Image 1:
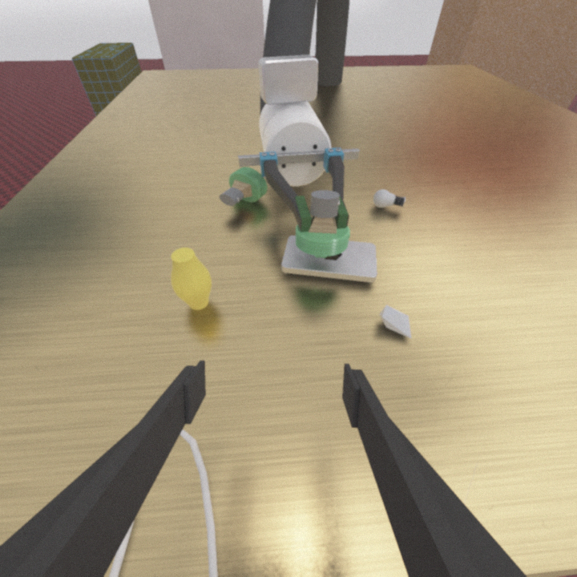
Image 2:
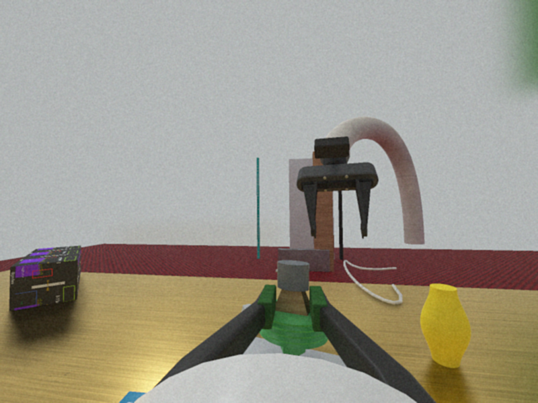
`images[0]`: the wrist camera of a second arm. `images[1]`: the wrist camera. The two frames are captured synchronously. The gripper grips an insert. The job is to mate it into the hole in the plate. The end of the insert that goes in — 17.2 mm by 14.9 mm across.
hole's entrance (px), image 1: [331, 253]
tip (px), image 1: [320, 252]
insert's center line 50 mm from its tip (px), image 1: [324, 202]
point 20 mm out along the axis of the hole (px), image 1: [333, 235]
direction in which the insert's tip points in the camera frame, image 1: [0.02, 0.68, 0.73]
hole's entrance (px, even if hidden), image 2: [274, 364]
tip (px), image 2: [292, 349]
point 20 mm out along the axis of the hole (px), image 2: [274, 332]
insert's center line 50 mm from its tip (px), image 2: [293, 273]
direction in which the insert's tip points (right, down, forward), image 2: [-0.01, 1.00, -0.03]
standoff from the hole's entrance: 7 mm
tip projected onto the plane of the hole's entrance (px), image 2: [292, 360]
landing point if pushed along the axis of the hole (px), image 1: [320, 258]
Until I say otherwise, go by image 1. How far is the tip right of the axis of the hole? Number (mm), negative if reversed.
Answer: -9
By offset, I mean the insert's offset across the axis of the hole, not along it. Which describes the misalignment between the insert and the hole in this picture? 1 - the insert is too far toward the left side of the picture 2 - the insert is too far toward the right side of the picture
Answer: 1
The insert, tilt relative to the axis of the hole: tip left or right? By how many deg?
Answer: right, 1°
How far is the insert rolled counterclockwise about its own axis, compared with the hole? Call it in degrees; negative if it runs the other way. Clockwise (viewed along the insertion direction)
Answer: +2
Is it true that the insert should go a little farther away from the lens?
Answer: Yes
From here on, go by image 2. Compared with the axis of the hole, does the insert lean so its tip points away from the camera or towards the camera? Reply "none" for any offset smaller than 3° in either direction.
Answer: none
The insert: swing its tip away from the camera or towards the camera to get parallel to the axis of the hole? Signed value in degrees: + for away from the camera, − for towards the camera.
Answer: 0
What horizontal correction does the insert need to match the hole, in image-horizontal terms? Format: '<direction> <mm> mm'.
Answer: left 12 mm
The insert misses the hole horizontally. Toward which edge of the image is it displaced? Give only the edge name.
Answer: right
